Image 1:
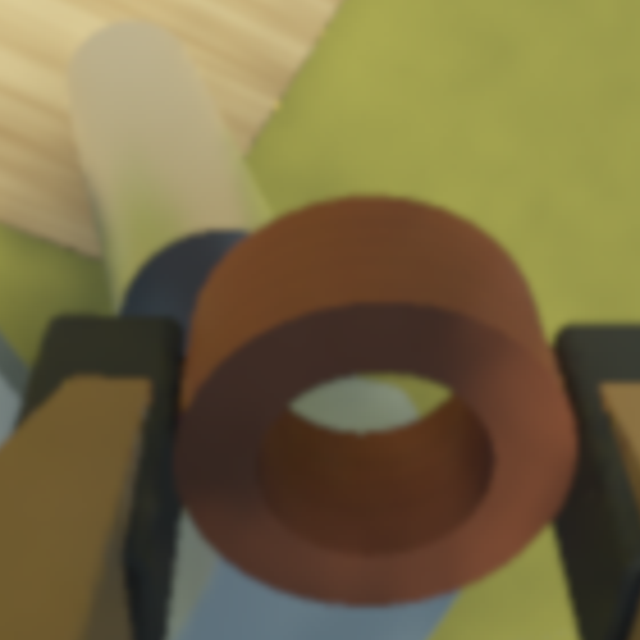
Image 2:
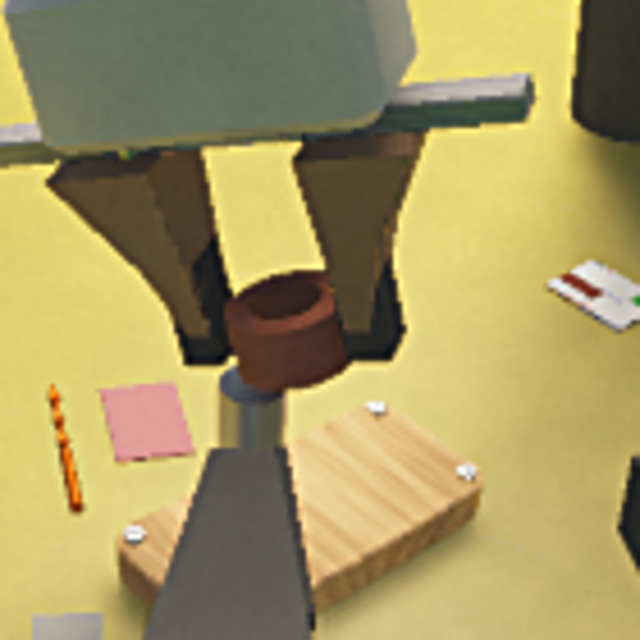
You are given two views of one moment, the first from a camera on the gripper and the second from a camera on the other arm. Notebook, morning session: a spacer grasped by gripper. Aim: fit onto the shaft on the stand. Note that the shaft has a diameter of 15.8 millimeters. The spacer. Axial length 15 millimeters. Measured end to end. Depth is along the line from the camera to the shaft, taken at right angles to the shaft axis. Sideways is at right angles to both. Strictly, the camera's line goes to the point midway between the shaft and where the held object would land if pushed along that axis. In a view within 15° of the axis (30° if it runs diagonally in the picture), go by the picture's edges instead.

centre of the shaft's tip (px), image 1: (213, 311)
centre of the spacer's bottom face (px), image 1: (366, 349)
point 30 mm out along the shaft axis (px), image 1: (311, 572)
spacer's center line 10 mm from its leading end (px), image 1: (372, 430)
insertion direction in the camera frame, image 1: [-0.24, -0.55, 0.80]
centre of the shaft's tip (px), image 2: (253, 383)
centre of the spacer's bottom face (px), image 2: (299, 358)
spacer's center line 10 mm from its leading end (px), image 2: (290, 318)
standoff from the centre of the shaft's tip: 9 mm
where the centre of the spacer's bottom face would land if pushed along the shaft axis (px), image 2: (298, 391)
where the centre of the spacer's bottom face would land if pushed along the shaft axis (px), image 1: (333, 288)
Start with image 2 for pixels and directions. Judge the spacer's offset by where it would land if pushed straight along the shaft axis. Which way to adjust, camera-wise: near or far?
Far.
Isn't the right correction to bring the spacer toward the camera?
No
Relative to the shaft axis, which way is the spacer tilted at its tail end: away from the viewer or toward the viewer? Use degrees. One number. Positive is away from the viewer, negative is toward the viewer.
+5.6
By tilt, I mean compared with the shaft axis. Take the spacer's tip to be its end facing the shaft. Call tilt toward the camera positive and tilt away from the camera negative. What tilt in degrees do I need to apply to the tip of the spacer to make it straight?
-5.6°
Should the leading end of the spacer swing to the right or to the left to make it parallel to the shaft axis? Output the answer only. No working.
left
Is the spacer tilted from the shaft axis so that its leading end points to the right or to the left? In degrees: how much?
14.3° right
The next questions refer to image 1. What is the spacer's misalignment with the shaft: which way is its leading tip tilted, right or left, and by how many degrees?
Right, 13.9 degrees
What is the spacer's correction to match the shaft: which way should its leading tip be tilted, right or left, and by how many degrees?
Left, 13.9 degrees
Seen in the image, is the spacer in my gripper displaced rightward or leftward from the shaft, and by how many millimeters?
Rightward, 10 mm
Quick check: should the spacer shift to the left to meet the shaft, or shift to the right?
It should shift to the left.
